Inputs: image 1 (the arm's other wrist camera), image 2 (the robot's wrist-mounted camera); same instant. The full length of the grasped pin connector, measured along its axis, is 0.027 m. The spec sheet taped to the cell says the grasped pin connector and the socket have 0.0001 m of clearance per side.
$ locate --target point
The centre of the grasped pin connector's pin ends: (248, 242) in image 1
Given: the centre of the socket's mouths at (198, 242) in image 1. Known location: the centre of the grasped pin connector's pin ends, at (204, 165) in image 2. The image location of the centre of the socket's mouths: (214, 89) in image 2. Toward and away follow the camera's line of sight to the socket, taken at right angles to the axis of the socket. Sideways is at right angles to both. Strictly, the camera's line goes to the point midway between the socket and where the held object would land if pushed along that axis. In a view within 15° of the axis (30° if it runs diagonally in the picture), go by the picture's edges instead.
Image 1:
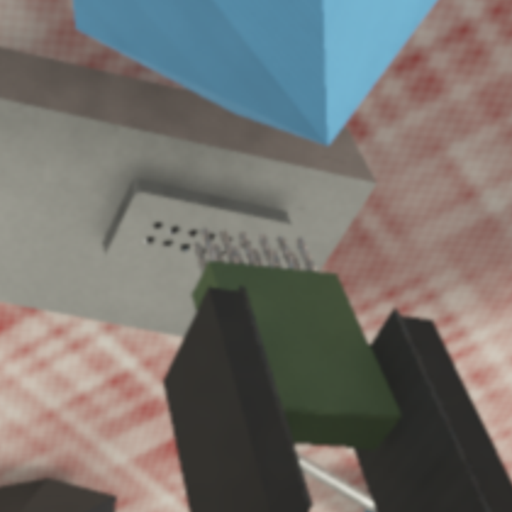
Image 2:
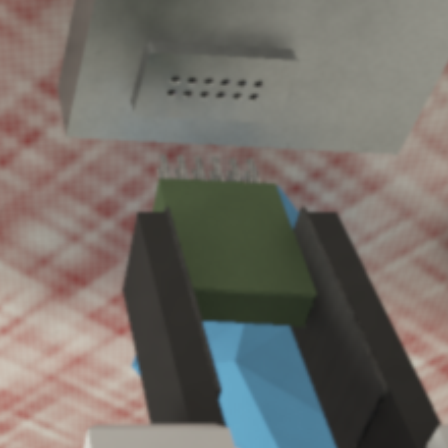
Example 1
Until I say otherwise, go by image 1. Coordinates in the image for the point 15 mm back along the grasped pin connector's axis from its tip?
(284, 339)
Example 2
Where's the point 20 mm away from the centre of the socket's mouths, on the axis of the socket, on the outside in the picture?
(231, 355)
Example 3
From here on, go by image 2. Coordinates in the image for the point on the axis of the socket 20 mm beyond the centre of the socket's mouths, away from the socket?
(252, 184)
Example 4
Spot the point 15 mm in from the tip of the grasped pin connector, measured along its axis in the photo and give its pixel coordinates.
(224, 238)
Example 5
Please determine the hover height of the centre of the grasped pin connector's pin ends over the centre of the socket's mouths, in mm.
8.2
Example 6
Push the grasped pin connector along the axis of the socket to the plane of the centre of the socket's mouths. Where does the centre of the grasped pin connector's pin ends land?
(192, 128)
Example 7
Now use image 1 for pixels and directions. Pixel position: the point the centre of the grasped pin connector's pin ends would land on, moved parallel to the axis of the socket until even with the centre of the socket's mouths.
(233, 200)
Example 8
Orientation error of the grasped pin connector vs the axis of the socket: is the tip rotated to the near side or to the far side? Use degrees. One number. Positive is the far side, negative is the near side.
-5
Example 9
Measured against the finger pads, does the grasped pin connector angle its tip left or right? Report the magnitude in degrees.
4° left
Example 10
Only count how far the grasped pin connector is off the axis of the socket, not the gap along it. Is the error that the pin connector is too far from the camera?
No
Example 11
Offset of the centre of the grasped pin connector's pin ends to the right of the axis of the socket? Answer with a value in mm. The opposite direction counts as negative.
6.0
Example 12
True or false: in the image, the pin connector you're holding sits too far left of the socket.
False
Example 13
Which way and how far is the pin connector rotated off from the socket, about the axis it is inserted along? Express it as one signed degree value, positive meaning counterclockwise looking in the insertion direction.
+4°
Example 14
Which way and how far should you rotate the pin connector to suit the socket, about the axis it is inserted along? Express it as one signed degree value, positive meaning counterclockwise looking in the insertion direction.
-4°
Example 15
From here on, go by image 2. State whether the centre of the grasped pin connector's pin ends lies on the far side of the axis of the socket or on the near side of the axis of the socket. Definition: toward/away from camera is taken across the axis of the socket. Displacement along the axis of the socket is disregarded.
far side
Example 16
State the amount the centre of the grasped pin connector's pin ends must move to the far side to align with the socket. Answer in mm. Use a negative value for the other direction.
-6.4
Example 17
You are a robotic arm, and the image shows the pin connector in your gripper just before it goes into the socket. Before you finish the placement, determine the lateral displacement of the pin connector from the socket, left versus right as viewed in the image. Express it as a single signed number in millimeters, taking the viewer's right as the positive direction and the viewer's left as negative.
-5.2 mm
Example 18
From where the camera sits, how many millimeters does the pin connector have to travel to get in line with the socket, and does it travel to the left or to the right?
5.2 mm, to the right
